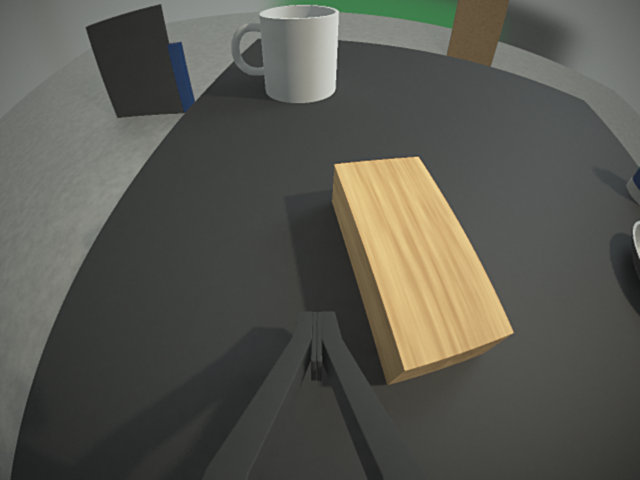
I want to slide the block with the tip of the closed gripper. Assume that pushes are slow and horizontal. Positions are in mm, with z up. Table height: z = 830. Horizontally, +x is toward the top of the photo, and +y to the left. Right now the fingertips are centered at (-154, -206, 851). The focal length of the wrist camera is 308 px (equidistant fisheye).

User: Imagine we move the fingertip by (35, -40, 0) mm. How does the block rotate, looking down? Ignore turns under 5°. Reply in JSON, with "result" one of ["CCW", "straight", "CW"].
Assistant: {"result": "straight"}

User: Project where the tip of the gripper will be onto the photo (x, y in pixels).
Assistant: (391, 261)

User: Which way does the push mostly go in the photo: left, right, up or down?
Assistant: right

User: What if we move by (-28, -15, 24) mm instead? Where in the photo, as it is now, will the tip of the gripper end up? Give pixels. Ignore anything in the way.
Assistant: (357, 365)

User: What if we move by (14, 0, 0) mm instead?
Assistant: (317, 295)
